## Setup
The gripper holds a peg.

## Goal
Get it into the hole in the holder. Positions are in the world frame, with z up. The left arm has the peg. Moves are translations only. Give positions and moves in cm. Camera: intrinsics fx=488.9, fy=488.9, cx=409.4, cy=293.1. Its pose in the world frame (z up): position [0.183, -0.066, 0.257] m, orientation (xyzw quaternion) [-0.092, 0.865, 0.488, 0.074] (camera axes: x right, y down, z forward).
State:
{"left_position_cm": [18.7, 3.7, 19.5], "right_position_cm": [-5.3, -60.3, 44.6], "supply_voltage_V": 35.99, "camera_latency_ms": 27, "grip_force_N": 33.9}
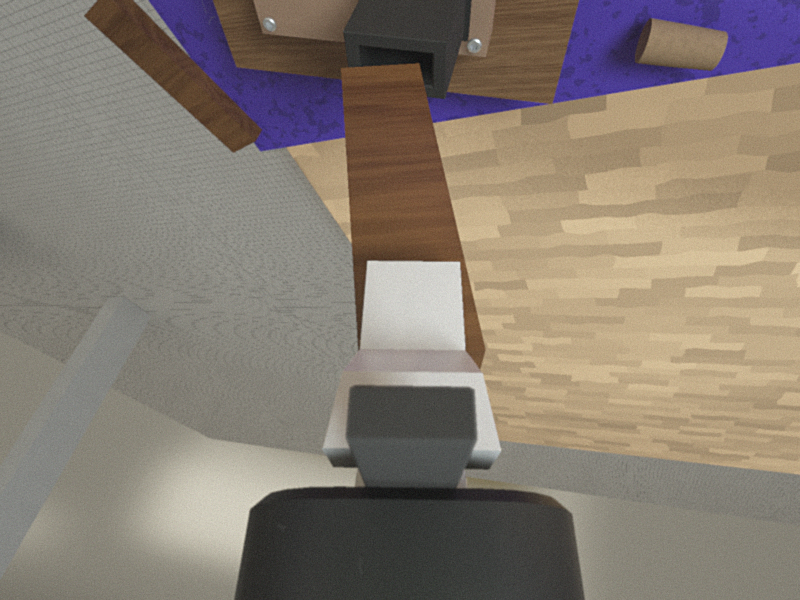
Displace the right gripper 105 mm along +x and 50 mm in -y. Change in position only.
[10.5, -5.0, 0.0]
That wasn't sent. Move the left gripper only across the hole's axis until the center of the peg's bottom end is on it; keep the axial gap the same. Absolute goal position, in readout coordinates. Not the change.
[18.4, 3.7, 19.5]
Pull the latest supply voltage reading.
35.99 V
